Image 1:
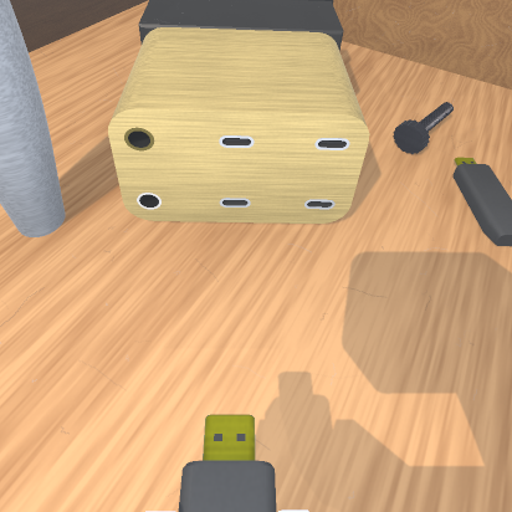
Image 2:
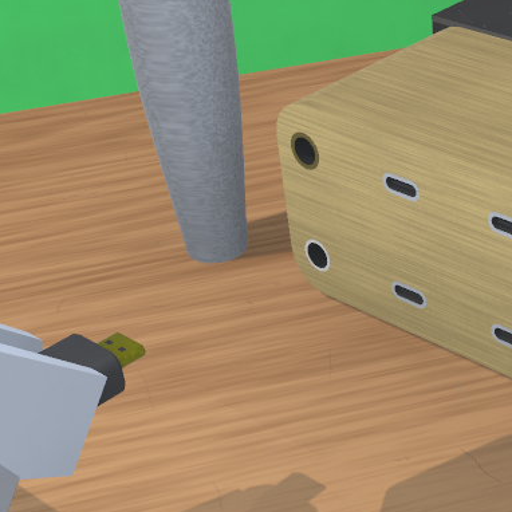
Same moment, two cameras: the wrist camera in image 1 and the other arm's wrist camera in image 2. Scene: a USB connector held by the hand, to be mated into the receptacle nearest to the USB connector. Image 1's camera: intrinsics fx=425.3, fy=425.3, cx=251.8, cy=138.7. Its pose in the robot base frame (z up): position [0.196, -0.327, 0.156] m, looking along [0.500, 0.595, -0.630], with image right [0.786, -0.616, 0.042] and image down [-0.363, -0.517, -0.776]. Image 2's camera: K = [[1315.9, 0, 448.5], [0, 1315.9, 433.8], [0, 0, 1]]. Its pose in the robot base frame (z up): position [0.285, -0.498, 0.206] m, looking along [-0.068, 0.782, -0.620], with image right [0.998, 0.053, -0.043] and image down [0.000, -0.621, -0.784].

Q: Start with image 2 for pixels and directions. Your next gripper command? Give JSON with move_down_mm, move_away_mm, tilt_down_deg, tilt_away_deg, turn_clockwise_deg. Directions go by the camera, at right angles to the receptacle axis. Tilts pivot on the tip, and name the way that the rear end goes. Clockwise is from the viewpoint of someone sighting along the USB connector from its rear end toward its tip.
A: {"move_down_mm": -0.1, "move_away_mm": -0.1, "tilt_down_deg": 0, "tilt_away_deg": 0, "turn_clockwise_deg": 0}
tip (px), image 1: (230, 416)
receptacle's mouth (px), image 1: (236, 141)
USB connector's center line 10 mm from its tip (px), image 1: (228, 492)
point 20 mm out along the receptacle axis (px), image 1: (235, 190)
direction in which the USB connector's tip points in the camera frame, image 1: [-0.01, -0.63, 0.78]
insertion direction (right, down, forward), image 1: [-0.01, -0.63, 0.78]
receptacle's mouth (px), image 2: (401, 186)
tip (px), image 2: (131, 343)
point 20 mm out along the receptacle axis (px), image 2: (335, 225)
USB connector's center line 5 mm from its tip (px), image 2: (109, 355)
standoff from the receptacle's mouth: 72.5 mm
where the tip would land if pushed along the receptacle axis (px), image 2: (401, 187)
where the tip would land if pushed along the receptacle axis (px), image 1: (236, 142)
